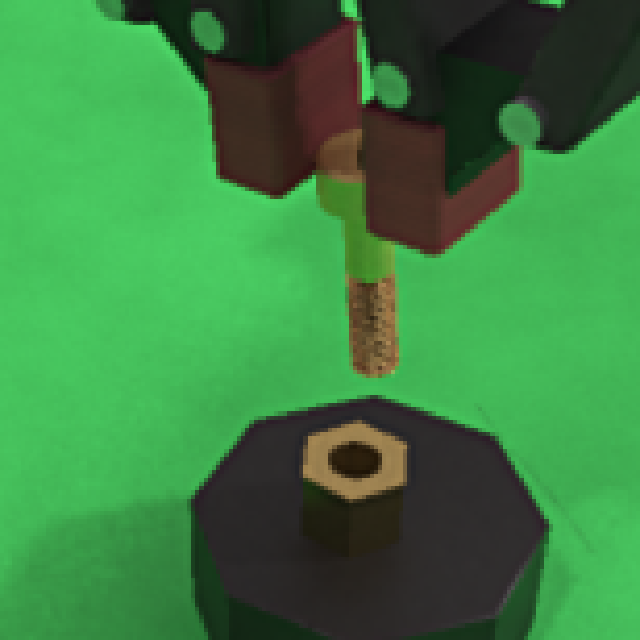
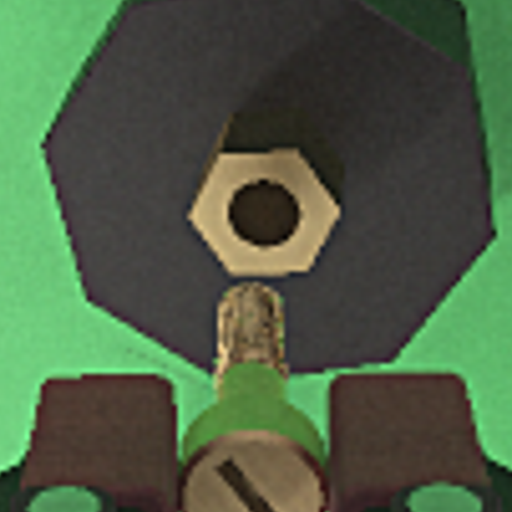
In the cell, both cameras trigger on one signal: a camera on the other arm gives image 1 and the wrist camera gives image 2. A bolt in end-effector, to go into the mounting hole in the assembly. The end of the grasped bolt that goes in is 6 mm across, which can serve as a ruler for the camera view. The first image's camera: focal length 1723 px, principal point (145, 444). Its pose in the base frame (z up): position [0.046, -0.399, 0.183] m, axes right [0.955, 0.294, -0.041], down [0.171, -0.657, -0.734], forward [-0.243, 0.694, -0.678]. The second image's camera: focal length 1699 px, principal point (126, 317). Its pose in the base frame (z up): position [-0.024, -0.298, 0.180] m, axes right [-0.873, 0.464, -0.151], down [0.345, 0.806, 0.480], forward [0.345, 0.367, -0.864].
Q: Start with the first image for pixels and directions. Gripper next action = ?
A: Tilt the bolt's rear end 5° right and 2° to the near side, pivoting on its tip. Move the bolt 2 mm left and 2 mm to the near side. Then push it straight in.

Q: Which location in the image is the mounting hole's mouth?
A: (355, 459)

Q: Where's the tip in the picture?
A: (374, 364)

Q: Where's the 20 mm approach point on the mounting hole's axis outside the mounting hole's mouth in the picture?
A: (362, 339)

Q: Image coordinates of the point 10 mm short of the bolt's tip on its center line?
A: (371, 298)

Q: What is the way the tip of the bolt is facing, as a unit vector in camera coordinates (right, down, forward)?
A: [0.12, 0.76, 0.64]

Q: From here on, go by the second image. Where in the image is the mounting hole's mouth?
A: (264, 214)

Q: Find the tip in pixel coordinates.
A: (250, 311)

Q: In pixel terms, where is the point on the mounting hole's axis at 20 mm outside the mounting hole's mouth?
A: (245, 314)

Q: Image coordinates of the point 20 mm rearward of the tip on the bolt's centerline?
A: (251, 427)

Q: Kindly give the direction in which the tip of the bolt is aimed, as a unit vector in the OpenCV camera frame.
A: [0.06, -0.47, 0.88]

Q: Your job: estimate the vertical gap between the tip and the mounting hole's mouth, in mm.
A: 14

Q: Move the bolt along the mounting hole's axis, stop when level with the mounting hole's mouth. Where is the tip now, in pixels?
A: (263, 240)

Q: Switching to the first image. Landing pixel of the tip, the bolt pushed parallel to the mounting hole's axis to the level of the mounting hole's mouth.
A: (369, 448)
